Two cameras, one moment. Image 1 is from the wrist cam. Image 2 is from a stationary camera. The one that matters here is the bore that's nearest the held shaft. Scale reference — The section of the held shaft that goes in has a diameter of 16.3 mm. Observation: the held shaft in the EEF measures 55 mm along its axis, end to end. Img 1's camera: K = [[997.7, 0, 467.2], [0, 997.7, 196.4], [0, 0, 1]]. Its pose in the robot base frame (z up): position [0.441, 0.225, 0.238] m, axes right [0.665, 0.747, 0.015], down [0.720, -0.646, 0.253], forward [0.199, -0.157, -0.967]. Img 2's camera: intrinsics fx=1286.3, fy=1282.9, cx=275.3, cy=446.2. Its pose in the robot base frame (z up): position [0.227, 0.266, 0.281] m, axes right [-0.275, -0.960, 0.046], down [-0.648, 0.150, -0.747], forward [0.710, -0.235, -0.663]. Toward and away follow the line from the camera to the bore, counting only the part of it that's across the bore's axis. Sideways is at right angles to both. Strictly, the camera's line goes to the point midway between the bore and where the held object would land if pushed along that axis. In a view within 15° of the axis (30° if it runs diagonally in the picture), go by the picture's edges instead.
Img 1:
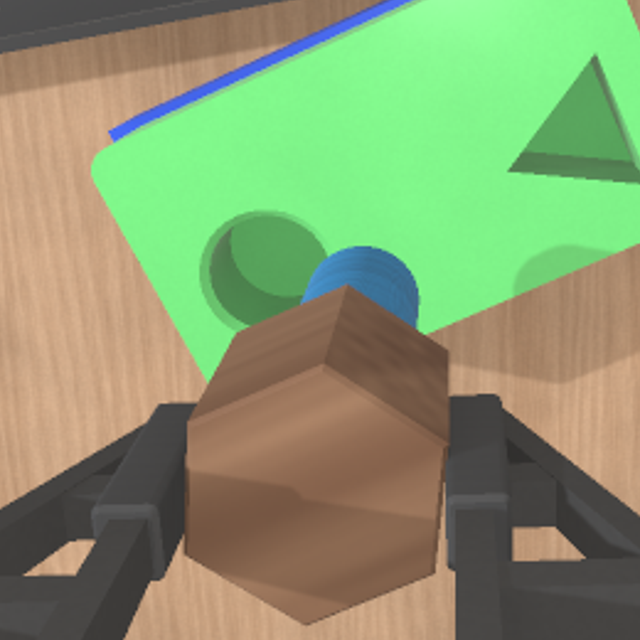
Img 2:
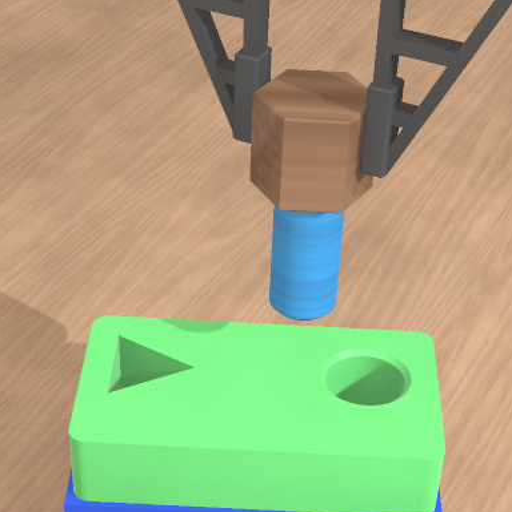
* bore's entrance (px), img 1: [269, 276]
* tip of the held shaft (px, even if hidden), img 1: [363, 296]
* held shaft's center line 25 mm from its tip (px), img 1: [346, 367]
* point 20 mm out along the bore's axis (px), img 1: [244, 322]
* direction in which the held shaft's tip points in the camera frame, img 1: [-0.02, -0.25, 0.97]
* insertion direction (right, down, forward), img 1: [-0.02, -0.25, 0.97]
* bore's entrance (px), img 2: [365, 376]
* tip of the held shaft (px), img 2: [302, 303]
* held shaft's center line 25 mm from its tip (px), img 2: [308, 214]
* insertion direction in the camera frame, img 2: [-0.05, 0.75, 0.66]
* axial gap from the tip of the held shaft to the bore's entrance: 18.2 mm
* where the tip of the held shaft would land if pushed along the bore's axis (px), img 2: [298, 362]
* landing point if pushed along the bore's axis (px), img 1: [373, 257]

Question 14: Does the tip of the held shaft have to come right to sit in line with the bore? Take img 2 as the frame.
yes

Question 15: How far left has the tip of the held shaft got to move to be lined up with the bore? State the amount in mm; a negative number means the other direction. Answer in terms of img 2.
-17.3

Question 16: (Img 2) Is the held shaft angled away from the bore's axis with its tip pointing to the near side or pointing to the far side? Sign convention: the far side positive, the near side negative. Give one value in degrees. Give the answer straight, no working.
0

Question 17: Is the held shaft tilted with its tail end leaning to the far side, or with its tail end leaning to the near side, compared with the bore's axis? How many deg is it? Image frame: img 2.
0 degrees

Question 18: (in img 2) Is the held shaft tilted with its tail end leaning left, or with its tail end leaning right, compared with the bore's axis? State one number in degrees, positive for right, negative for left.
0

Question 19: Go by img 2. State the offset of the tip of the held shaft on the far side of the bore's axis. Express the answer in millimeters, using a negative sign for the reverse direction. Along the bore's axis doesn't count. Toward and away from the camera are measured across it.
3.1
